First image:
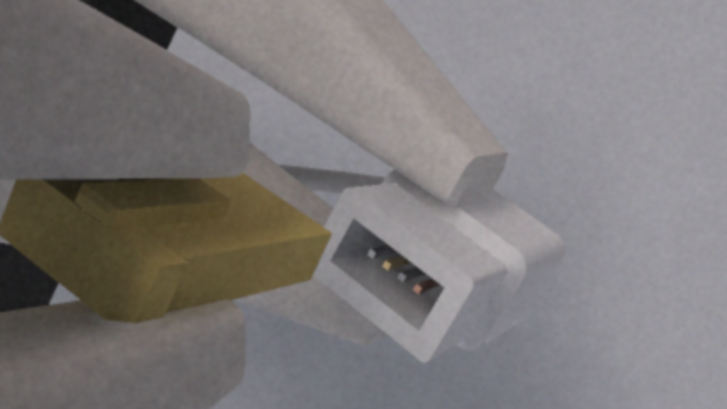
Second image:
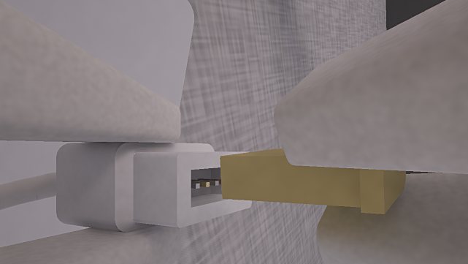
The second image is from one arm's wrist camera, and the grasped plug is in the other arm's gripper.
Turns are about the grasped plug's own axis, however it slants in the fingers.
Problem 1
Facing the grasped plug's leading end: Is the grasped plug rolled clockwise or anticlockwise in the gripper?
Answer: Anticlockwise
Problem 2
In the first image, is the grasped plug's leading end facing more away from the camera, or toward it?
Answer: Away
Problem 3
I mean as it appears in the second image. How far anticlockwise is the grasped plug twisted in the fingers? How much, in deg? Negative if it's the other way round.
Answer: -28
